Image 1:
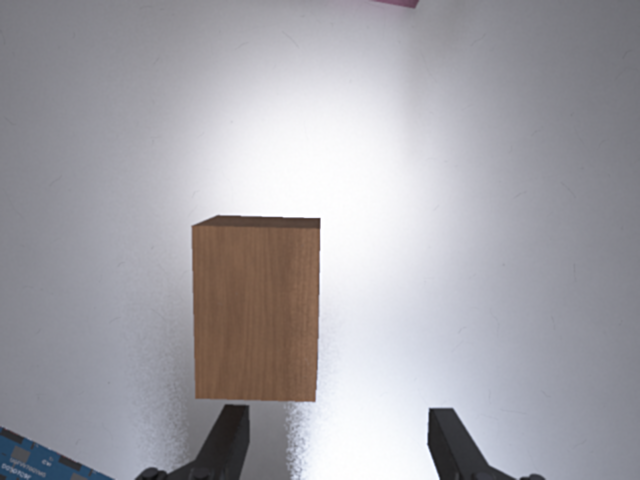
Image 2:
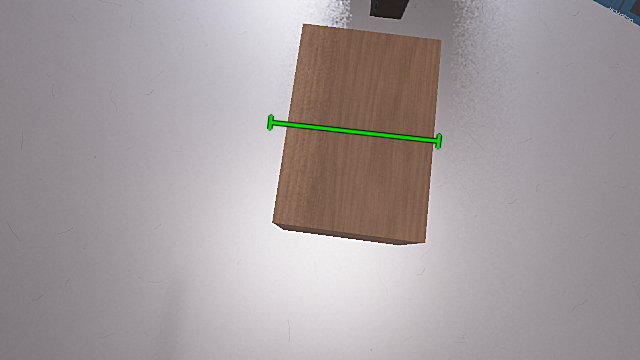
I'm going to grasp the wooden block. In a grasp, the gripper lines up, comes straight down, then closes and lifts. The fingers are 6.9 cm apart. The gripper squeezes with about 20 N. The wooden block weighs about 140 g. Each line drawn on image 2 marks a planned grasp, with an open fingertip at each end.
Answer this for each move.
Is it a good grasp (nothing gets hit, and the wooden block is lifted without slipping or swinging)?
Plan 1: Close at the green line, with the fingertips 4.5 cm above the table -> Yes.
